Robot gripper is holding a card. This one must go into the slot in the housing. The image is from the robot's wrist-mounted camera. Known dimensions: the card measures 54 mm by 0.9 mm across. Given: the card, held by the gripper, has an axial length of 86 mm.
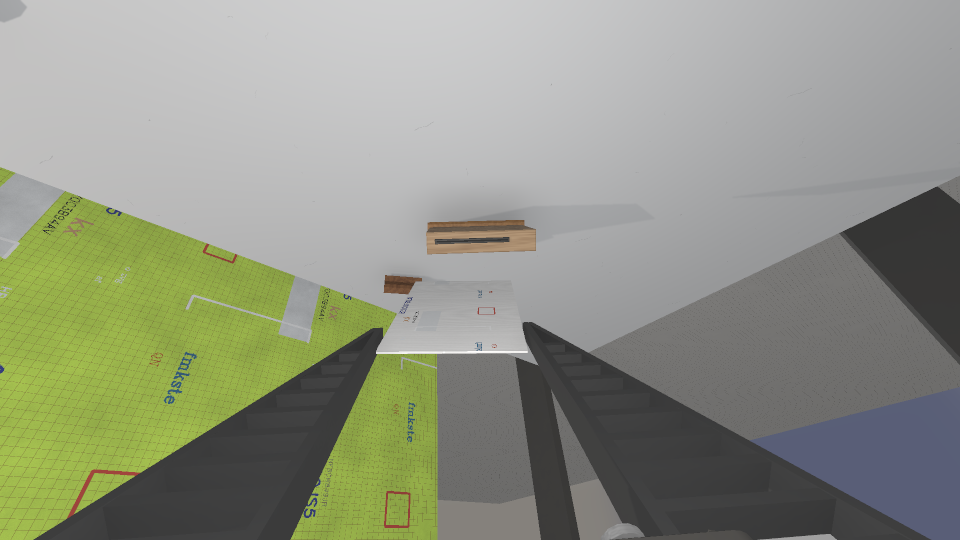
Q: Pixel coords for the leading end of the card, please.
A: [463, 281]
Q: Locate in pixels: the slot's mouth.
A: [472, 240]
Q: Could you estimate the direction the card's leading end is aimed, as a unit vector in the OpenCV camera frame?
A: [0.01, -0.26, 0.96]
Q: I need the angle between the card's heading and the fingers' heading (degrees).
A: 8
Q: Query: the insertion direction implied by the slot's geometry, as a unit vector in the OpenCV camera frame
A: [-0.08, -0.17, 0.98]
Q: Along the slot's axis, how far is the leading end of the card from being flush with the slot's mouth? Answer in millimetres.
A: Hard to tell from nearly end-on: probably 67 to 98 mm. A look from the side would help.
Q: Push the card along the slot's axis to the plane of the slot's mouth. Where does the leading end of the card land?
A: [459, 261]
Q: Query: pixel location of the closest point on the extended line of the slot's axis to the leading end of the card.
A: [480, 254]
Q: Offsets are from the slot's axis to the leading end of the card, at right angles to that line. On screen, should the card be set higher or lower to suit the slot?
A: higher
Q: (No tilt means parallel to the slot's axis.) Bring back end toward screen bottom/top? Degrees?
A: Toward screen top, 5°
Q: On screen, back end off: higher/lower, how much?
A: Lower, 5°
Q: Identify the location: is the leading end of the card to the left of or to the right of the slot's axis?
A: Left
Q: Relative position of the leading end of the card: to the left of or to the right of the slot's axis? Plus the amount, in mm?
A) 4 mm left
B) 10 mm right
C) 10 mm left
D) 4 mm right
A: C
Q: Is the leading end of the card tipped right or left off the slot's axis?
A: Right
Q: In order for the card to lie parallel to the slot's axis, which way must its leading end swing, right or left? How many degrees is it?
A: 5 deg left
